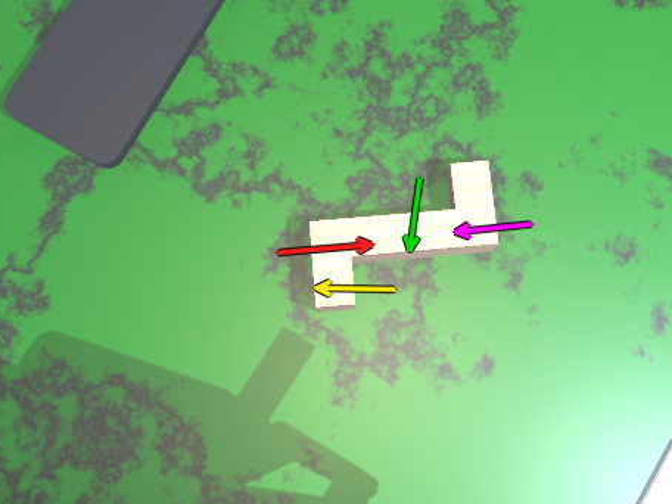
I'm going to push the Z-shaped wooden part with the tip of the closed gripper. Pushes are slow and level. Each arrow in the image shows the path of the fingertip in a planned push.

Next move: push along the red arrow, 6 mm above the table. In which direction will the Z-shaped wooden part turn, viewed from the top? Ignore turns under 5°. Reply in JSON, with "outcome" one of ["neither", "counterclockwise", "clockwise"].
{"outcome": "neither"}
